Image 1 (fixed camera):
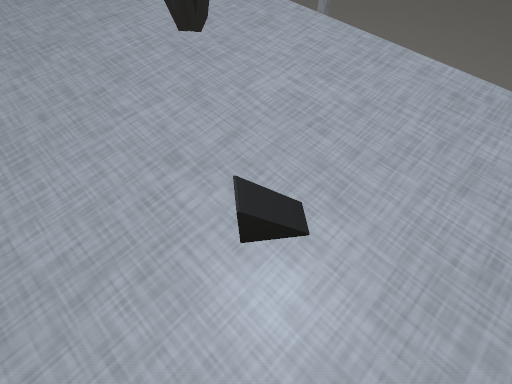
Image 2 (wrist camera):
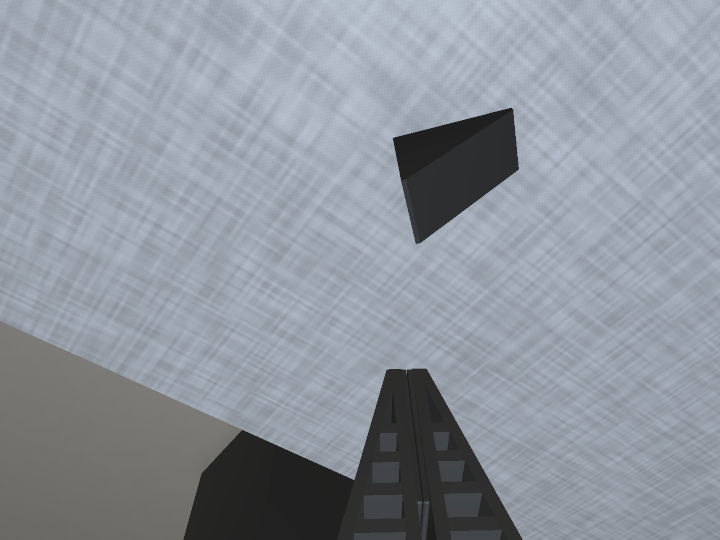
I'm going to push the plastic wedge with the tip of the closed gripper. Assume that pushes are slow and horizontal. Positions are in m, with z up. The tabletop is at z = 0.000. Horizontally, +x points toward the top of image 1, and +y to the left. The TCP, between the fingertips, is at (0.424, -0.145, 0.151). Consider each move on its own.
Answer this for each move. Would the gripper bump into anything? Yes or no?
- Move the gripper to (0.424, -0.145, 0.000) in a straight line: Yes
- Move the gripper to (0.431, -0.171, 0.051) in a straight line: No
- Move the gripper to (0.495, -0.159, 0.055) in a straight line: No
